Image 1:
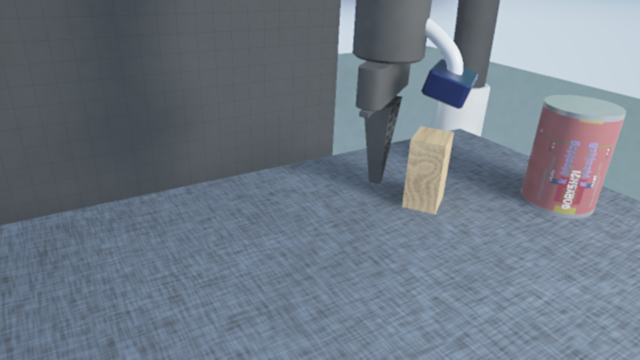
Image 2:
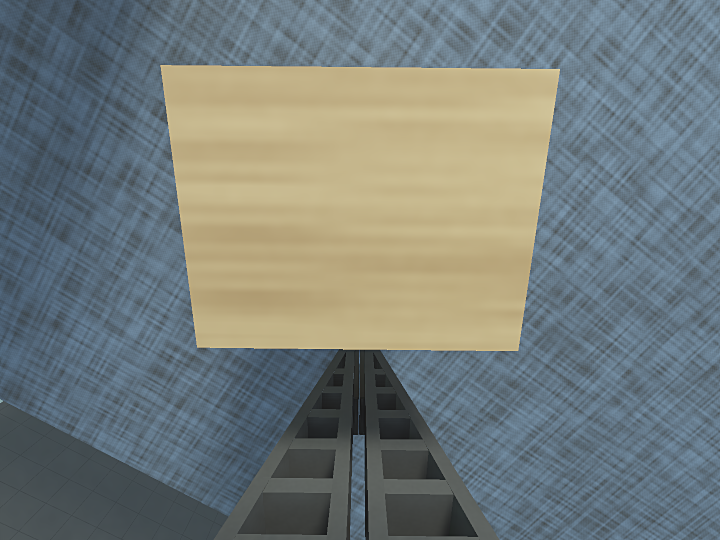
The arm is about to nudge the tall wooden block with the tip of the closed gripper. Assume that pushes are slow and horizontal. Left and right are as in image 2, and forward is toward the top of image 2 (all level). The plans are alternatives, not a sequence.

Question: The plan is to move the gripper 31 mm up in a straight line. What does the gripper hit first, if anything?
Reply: Nothing

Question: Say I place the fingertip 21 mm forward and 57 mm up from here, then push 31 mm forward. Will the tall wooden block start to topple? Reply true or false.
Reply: true

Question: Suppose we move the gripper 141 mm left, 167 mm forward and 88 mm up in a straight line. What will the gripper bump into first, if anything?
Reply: The tall wooden block

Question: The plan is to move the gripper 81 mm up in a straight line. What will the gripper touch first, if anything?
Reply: Nothing
